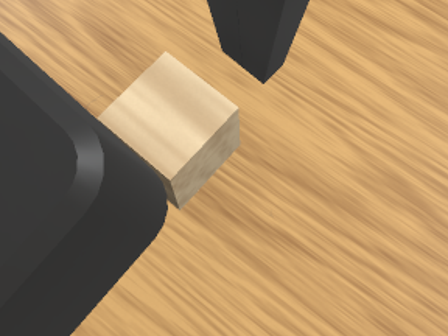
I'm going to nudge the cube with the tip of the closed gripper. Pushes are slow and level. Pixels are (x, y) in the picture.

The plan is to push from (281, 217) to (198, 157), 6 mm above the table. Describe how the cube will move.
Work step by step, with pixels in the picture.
In the picture, it goes mostly left.
The center of mass is at (172, 132). Projected to the push's height, it's at (175, 141).
The push's line passes through the center of mass.
Pushing left, through the center of mass, slides it with almost no turn.
Answer: It slides along with almost no turn.
